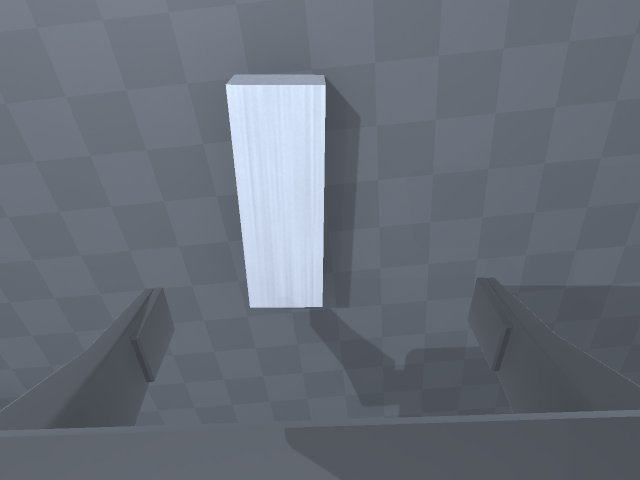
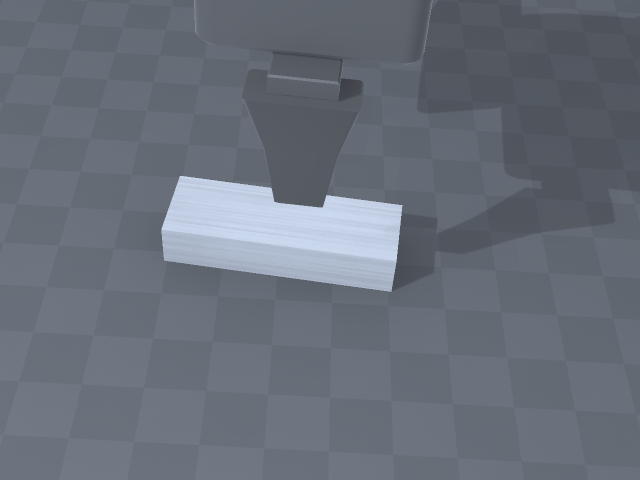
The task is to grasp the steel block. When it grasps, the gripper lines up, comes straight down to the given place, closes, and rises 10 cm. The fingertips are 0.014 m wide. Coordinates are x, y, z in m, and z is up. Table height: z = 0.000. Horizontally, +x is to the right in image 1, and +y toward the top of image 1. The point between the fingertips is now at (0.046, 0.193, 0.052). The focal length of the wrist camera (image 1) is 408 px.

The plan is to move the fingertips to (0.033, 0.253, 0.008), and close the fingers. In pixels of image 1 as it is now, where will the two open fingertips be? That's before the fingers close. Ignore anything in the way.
(126, 31) and (411, 23)

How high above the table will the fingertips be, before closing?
0.008 m

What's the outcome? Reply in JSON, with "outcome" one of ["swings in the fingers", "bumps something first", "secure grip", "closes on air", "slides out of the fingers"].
{"outcome": "closes on air"}
